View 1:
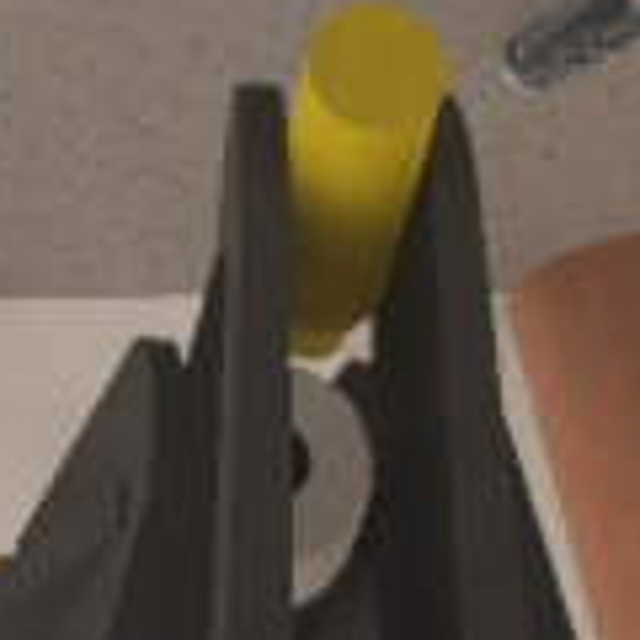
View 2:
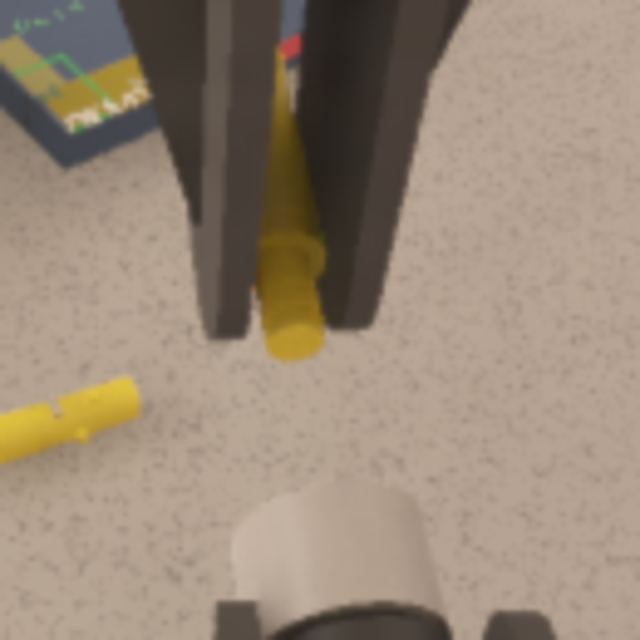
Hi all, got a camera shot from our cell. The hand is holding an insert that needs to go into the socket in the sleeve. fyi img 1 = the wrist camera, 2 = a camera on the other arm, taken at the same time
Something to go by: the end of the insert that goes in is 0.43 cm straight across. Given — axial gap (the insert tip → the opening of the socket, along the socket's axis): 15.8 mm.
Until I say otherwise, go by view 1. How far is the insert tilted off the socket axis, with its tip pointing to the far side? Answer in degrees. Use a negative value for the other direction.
0
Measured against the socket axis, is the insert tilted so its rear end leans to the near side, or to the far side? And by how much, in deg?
0°
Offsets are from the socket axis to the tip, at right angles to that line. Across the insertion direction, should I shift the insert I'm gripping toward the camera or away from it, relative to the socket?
I should shift it toward the camera.
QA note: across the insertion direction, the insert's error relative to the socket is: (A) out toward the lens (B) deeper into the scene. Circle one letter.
B
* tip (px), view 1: [310, 323]
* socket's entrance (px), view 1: [275, 461]
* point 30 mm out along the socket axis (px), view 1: [328, 251]
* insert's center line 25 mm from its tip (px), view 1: [365, 107]
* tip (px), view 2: [295, 343]
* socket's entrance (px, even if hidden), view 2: [327, 529]
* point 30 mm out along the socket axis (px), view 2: [261, 173]
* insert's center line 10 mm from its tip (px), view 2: [275, 234]
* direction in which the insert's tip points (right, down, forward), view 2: [0.17, 0.70, -0.69]
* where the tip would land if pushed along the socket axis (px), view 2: [333, 546]
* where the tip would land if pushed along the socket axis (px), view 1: [284, 425]
